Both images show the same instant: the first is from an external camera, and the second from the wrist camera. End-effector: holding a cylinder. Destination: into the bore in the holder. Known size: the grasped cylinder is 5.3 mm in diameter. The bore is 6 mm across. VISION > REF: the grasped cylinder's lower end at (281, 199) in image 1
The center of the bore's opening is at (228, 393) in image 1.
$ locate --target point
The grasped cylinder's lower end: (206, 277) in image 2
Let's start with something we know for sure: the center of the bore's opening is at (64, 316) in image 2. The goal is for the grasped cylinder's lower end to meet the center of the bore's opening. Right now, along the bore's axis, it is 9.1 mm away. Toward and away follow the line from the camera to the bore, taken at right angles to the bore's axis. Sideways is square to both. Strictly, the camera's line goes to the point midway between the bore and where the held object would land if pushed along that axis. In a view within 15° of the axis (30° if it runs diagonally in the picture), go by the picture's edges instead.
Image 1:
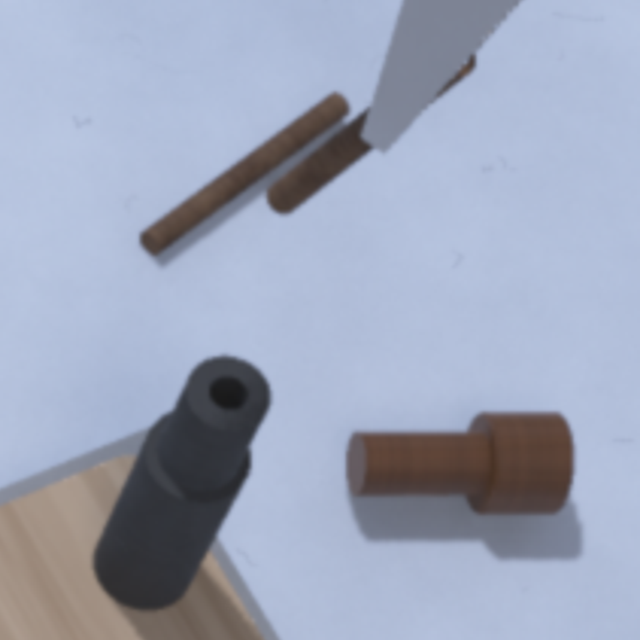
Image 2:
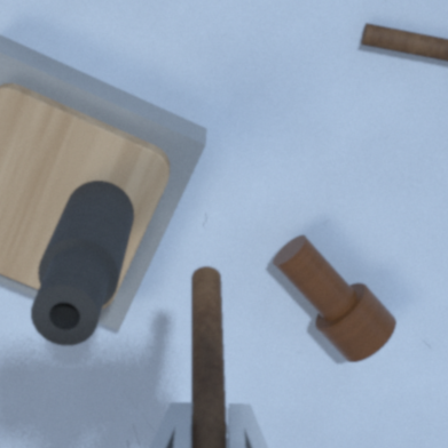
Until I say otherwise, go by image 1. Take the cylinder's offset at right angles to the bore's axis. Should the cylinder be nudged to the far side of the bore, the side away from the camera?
No
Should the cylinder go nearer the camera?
Yes
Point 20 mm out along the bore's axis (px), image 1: (262, 325)
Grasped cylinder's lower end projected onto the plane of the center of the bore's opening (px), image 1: (266, 231)
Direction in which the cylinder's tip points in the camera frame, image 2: [-0.01, -0.67, 0.74]
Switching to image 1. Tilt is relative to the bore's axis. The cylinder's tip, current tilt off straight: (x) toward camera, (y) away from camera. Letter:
y
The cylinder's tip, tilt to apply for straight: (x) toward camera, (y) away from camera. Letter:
x
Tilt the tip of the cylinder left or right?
Right
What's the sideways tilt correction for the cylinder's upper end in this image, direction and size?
Left, 16°
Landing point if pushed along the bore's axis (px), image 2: (207, 258)
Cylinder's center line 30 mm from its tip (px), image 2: (208, 401)
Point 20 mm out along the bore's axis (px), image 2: (47, 366)
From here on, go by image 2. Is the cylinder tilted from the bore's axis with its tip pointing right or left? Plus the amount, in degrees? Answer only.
Left, 5°
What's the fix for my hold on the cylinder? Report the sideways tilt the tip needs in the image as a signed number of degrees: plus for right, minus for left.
5°
